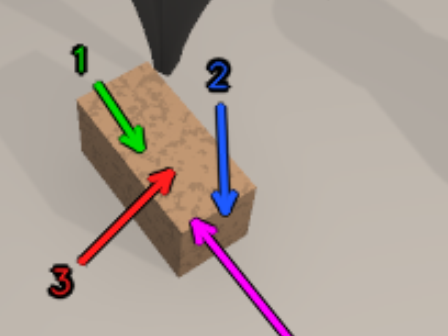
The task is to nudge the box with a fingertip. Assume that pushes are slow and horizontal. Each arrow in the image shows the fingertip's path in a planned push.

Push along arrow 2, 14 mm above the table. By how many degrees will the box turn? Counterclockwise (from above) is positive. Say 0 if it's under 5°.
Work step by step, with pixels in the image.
The push goes from [220, 106] to [225, 211].
In the image, it goes mostly down.
The center of mass is at [162, 168]. Projected to the push's height, it's at [162, 173].
The push's line passes right of the center of mass.
Pushing down, right of the center of mass, turns it clockwise.
Answer: -19
